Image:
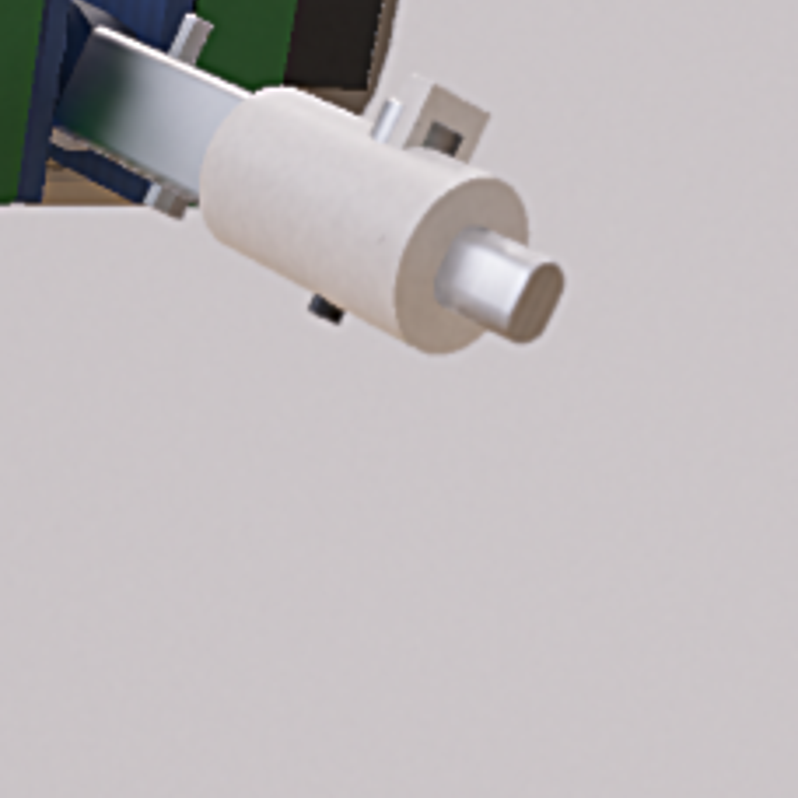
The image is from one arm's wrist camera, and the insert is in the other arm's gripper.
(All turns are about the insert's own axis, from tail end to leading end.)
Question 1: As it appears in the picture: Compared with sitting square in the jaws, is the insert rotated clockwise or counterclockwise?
Clockwise
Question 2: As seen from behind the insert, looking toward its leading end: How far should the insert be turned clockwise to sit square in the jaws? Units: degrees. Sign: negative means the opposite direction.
20
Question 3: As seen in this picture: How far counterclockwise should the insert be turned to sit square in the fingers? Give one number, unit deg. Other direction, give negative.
20
